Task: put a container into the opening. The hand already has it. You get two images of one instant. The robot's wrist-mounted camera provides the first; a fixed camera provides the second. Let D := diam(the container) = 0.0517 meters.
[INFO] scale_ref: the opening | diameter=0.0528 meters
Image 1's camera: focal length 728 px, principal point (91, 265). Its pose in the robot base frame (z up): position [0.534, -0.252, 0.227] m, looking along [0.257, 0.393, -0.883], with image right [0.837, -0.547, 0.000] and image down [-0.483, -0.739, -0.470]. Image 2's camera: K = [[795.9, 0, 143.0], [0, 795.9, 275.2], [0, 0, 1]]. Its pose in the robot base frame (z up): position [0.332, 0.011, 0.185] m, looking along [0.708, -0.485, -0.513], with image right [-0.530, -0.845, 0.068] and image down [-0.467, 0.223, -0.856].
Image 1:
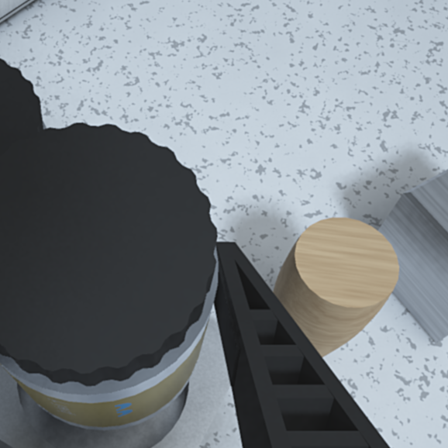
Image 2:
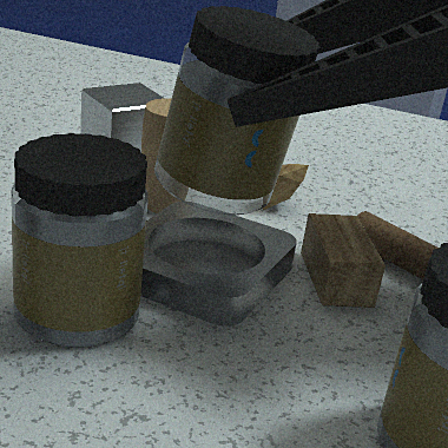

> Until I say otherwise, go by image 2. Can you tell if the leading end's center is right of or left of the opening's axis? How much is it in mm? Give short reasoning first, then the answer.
Leading end at (211, 184), opening at (206, 244)
Gap along the axis ≈ 29.3 mm
Pushed straight in, it lands at (204, 244)
Its miss has a component of 2.5 px left
Scale that way ≈ 2.22 px/mm
Offset = 2.5 / 2.22 = 1.1 mm
Answer: Left, 1.1 mm

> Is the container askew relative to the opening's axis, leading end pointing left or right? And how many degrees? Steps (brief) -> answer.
Leading end at (211, 184)
50 mm back along its center line: (244, 76)
If it were straight, that would be at (225, 70)
The difference has a component of 18.8 px right
At about 2.52 px/mm, that's 18.8 / 2.52 = 7.5 mm
Its tail end leans asin(7.5 / 50) = 9° that way, so its leading end points left
Answer: Left, 9°

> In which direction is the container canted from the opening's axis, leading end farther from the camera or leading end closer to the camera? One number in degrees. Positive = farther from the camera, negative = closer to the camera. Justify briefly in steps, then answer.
If it were straight, the container would be seen about 66° from end-on
It's seen about 63° from end-on
Its tail end leans 66 - 63 = 3° closer to the camera, so its leading end points farther from the camera
Answer: 3
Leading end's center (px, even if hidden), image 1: (104, 334)
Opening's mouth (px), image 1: (102, 374)
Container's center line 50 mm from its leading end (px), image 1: (90, 274)
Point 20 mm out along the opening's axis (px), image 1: (103, 350)
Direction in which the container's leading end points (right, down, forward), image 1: [0.08, 0.34, 0.94]
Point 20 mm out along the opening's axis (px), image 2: (211, 204)
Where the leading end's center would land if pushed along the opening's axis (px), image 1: (102, 371)
